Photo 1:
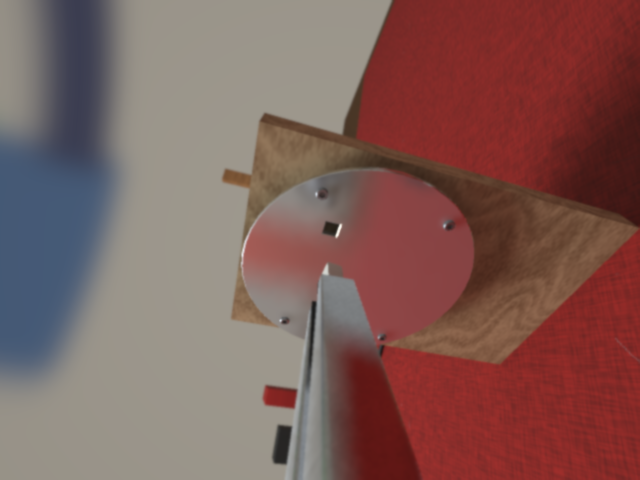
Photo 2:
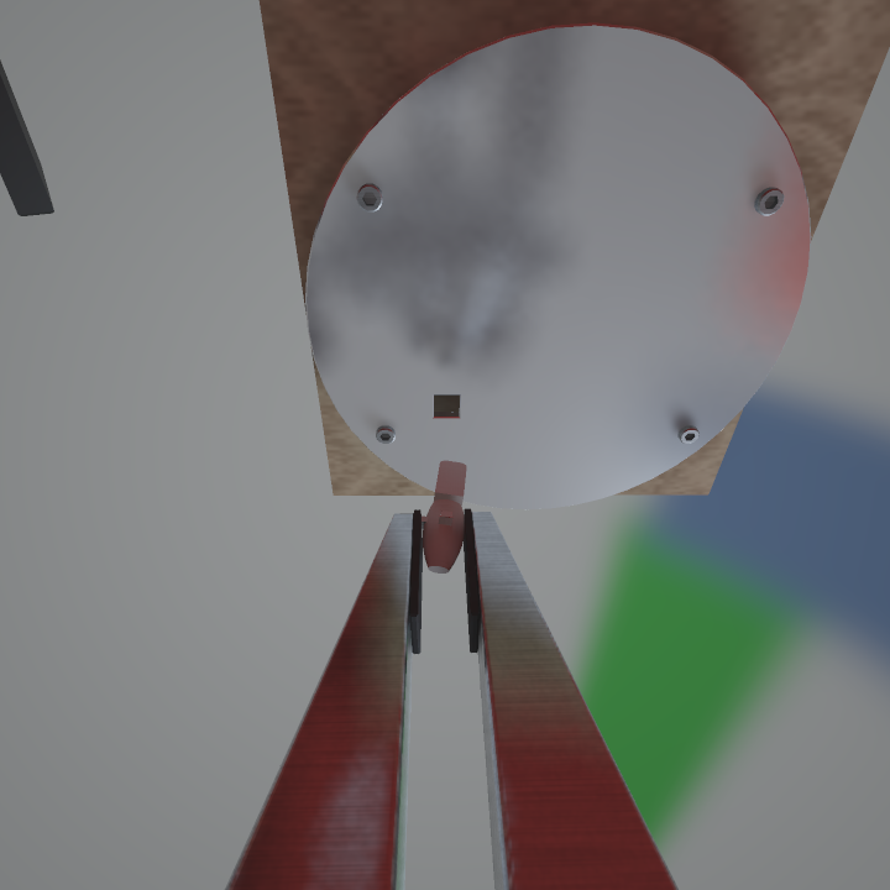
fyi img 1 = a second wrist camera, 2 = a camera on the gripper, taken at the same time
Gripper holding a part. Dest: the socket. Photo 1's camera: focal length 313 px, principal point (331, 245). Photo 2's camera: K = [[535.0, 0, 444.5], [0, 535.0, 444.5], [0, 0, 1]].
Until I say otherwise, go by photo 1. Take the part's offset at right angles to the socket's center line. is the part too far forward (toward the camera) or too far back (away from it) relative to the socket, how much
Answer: too far back, 1 mm

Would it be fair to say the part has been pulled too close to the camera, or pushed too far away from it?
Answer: pushed

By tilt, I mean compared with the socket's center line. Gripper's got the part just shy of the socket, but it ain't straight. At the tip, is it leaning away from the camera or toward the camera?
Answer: Away

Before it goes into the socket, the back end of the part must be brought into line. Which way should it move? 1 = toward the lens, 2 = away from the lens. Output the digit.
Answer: 2

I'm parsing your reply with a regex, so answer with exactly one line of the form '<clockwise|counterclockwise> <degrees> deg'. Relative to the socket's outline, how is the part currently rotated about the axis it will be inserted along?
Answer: clockwise 6 deg

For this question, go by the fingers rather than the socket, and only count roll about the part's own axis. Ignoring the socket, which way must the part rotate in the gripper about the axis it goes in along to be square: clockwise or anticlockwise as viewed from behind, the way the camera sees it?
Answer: anticlockwise

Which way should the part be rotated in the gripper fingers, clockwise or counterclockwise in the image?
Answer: Counterclockwise
